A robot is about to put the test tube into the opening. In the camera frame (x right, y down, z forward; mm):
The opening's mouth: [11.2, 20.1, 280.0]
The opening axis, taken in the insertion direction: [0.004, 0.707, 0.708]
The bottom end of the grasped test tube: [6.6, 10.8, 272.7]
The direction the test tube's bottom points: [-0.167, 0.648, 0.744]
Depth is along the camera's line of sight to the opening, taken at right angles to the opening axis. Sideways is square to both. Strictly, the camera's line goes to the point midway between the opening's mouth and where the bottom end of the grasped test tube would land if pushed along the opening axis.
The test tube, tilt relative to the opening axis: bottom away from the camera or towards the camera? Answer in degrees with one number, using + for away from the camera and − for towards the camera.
3.5
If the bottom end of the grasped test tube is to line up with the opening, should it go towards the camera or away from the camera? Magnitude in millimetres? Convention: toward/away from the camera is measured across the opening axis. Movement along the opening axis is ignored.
Towards, 1.3 mm
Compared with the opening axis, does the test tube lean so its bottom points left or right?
Left
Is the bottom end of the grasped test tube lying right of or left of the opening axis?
Left
